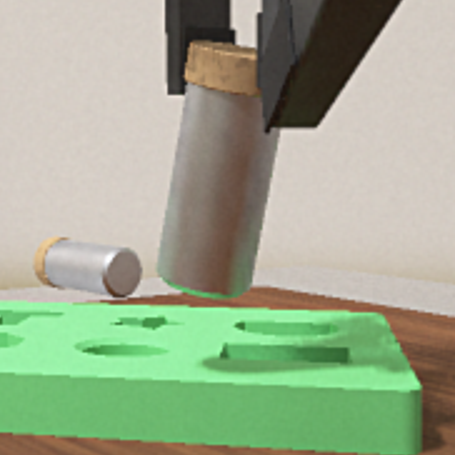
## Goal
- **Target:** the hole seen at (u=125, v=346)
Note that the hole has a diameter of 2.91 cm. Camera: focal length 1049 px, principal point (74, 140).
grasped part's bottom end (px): (202, 283)
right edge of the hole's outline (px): (170, 347)
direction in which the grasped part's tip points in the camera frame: [-0.15, 0.97, 0.19]
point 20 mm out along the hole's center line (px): (125, 284)
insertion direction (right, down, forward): [0.00, 1.00, -0.01]
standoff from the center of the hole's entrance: 25 mm
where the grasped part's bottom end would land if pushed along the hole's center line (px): (202, 370)

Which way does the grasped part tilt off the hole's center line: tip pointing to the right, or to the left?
left

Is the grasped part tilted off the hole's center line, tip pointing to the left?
yes

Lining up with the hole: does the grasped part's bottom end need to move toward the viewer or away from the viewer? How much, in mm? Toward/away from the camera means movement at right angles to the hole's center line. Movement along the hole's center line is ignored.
Unclear from this view: probably between 33 mm away and 51 mm away. A closer look or another angle would help.

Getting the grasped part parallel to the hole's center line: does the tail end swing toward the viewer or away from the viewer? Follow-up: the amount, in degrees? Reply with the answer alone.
11° away
